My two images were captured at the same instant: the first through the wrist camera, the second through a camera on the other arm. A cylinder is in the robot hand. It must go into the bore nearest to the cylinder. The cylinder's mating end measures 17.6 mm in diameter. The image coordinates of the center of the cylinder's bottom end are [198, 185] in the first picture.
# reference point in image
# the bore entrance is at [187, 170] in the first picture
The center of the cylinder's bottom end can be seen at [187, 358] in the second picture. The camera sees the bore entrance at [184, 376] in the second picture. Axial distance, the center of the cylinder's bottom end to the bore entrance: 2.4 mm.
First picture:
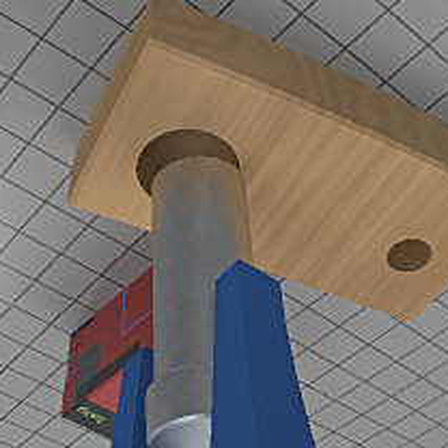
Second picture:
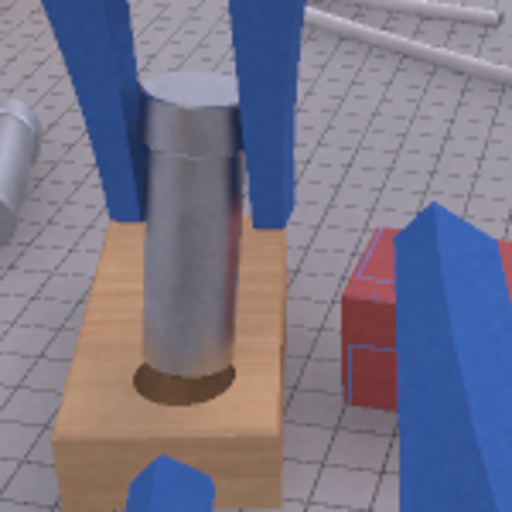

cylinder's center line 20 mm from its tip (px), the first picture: [203, 272]
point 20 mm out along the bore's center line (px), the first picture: [187, 244]
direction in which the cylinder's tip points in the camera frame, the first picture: [-0.03, -0.84, 0.54]
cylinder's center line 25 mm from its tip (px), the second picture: [192, 237]
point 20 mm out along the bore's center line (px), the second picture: [175, 285]
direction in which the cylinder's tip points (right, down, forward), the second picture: [-0.07, 0.87, 0.49]
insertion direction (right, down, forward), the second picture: [0.04, 0.82, 0.57]
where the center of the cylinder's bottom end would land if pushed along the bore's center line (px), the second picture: [188, 368]
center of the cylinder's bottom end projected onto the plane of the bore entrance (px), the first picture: [198, 177]

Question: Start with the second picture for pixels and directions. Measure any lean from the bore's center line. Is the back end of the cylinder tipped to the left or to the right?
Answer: right

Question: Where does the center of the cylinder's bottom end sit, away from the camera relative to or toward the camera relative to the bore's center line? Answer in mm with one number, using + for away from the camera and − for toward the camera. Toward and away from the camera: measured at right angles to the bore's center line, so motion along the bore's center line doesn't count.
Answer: 2.3

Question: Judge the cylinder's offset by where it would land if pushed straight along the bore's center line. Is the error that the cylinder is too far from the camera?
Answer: Yes

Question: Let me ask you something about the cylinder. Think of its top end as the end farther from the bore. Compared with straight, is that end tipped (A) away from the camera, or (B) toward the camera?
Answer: A

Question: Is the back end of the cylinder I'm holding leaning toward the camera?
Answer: No.

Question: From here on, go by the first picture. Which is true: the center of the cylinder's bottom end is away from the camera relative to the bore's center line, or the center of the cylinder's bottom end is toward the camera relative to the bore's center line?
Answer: away

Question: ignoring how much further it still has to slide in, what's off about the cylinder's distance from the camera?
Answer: it's too far
